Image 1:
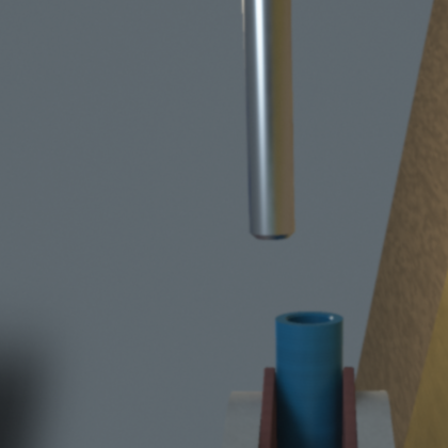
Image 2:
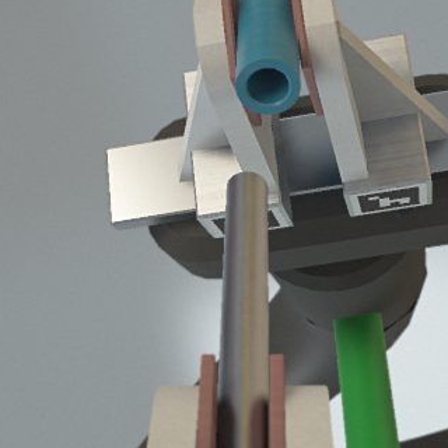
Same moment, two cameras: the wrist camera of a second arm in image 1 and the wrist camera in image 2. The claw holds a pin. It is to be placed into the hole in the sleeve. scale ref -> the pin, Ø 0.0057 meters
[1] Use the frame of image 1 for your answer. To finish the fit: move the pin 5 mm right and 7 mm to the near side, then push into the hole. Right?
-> No. That move goes the wrong way. Tilt the pin's rear end 2.8 degrees to the far side, pivoting on its tip. Move the pin 5 mm right and 7 mm to the far side. Then guide it straight in.
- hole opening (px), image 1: (309, 318)
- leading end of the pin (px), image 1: (272, 237)
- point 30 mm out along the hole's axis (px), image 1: (308, 96)
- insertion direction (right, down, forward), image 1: [0.00, 0.99, 0.15]
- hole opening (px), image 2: (268, 87)
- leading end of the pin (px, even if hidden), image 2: (247, 184)
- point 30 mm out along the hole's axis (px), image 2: (268, 221)
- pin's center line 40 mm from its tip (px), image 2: (242, 425)
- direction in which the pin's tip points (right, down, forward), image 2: [-0.02, -0.66, 0.75]
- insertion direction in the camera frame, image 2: [-0.02, -0.62, 0.78]
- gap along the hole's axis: 12 mm
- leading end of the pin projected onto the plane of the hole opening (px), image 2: (248, 134)
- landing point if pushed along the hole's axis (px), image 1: (273, 330)
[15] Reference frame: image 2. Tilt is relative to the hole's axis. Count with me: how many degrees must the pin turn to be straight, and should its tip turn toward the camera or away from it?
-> 2.9 degrees, away from the camera.
